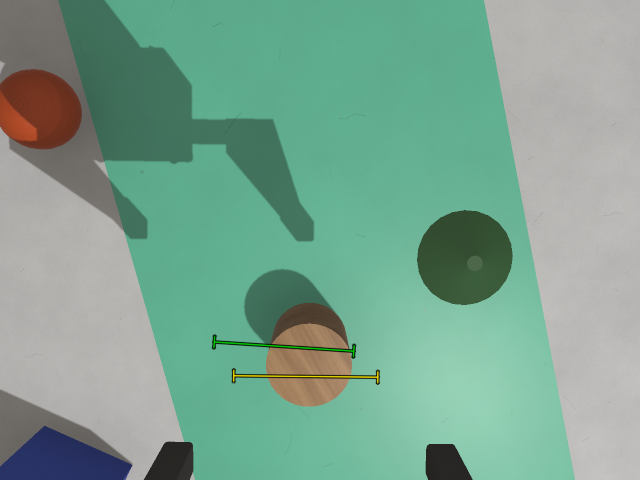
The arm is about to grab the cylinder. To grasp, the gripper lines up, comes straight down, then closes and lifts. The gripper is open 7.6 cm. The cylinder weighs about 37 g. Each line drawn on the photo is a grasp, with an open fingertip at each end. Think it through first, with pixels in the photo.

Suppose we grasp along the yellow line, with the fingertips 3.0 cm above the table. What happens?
Open fingertips: [233, 375] and [377, 377]
Way in: clear.
The fingers overlap it by 1.4 cm from their tips.
Width at the pads: 4.0 cm
Once gripped, the pads press on it about 15° from head-on.
Weight: about 37 g
Center of mass: [309, 351], 1.1 cm horizontally from the middle of where it's gripped
The pads can hold that.
Answer: It's held firmly, and lifts cleanly.
